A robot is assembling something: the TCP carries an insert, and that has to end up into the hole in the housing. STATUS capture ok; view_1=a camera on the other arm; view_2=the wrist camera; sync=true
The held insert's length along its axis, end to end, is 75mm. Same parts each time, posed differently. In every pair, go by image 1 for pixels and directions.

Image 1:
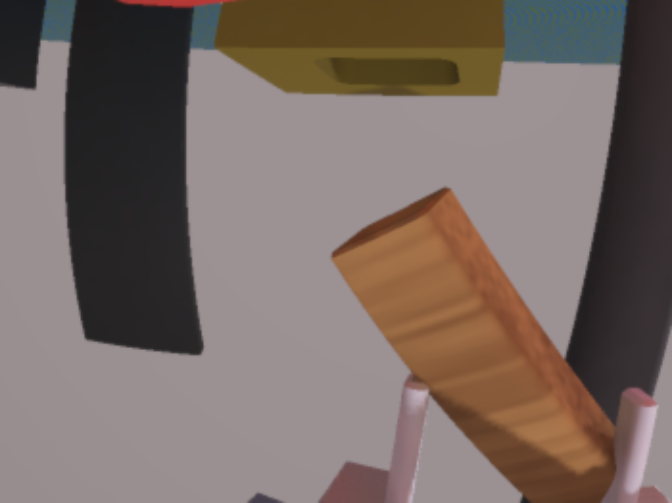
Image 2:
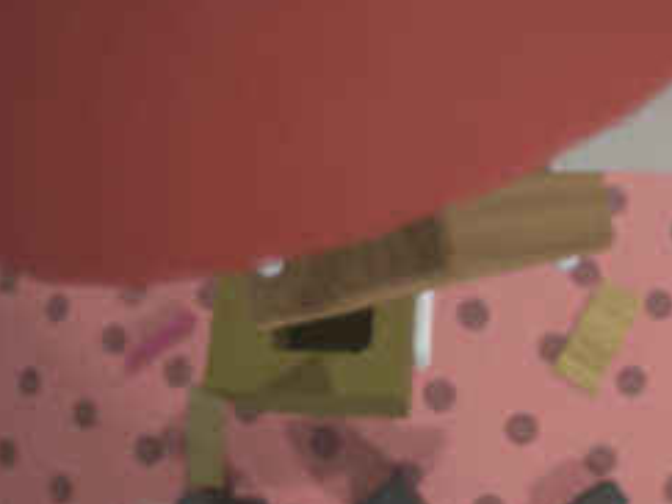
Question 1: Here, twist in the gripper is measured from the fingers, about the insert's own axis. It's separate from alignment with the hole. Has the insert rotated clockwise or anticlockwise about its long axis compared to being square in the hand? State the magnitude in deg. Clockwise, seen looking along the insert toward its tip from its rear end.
13.5 degrees anticlockwise
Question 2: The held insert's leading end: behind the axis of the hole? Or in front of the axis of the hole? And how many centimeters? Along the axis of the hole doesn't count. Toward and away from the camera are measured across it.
0.18 cm behind
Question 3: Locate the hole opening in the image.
[389, 73]
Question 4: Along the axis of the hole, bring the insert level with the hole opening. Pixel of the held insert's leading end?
[393, 75]

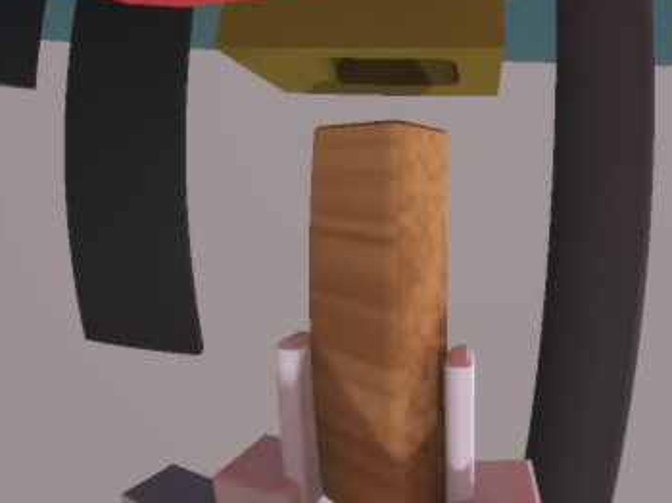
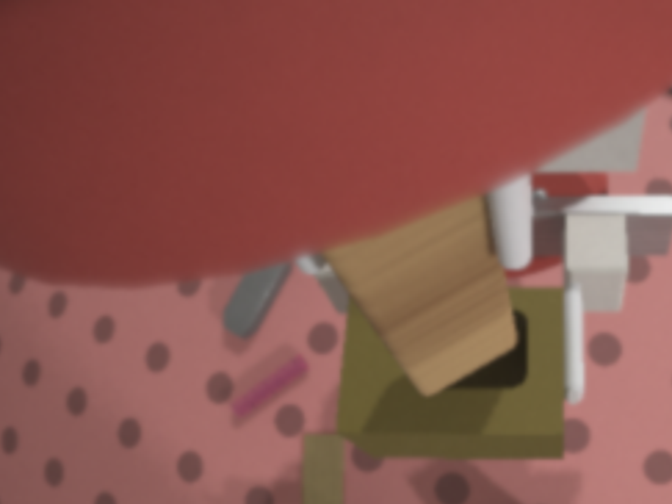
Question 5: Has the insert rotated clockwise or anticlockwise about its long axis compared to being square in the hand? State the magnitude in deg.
31.5 degrees anticlockwise
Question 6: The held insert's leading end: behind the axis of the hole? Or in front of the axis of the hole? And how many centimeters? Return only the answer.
0.23 cm behind
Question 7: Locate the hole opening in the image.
[389, 73]
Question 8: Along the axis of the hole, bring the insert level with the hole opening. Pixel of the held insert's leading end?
[382, 76]

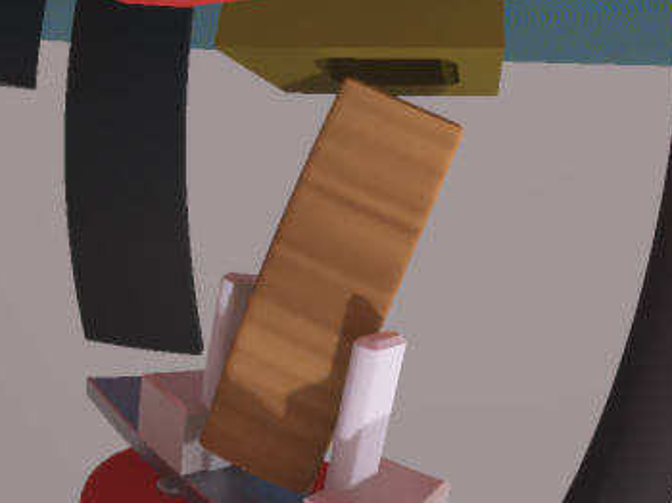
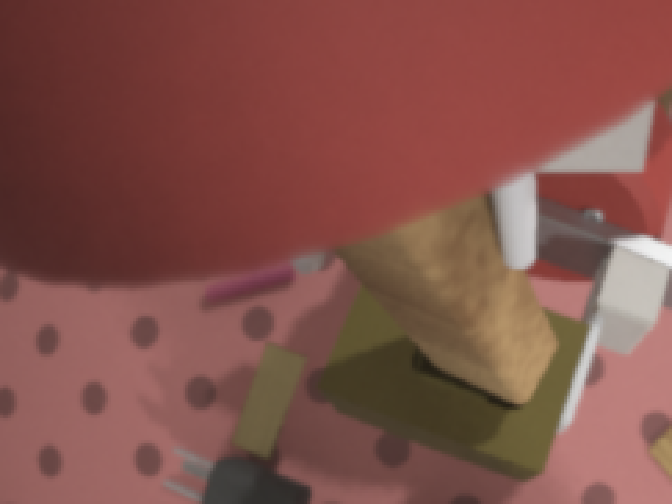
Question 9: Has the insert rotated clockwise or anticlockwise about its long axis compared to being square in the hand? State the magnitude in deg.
27.8 degrees clockwise
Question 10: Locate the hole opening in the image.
[389, 73]
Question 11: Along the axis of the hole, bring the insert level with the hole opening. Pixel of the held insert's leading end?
[406, 74]

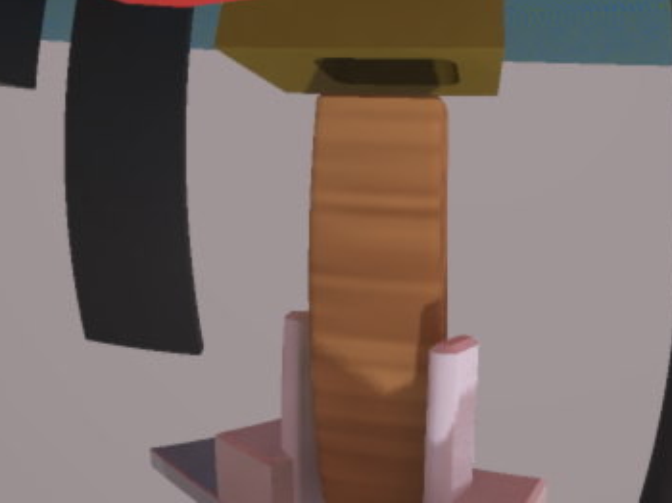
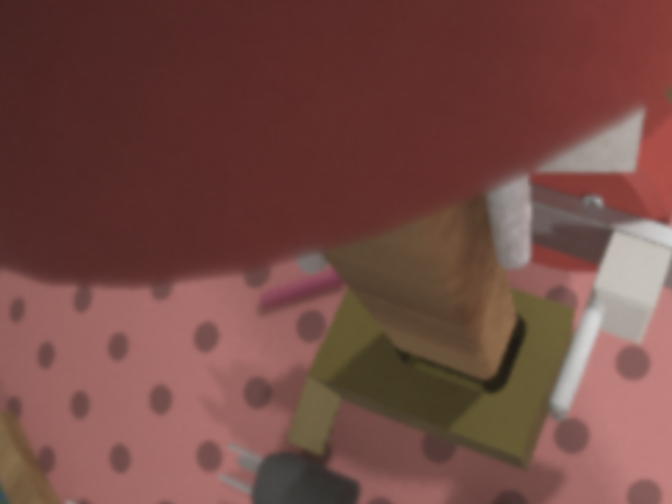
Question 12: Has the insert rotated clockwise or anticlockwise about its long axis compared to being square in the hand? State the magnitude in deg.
20.2 degrees clockwise
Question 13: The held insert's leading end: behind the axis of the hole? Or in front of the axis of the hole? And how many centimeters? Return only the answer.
0.02 cm behind
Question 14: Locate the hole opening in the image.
[389, 73]
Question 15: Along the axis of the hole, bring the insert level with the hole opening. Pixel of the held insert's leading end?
[387, 73]

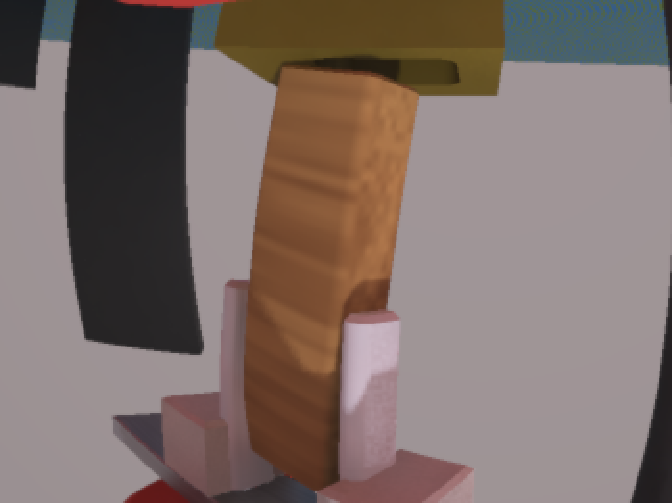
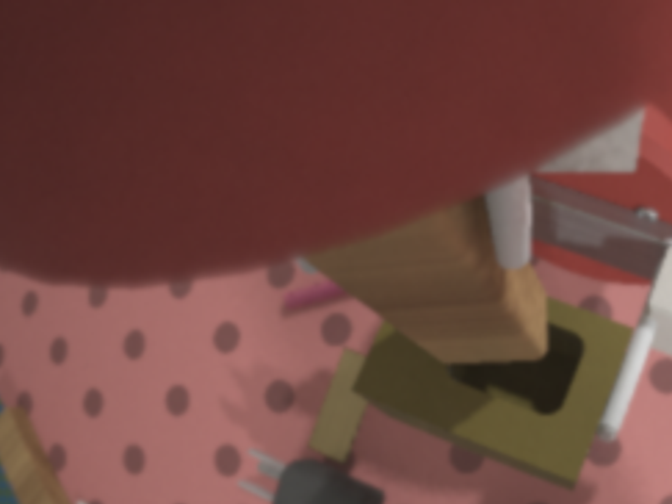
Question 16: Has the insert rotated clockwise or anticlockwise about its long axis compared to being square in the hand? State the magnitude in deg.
0.1 degrees anticlockwise
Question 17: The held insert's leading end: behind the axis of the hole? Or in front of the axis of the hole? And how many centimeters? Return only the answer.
0.20 cm in front
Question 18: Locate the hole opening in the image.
[389, 73]
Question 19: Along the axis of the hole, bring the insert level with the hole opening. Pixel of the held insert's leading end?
[350, 67]
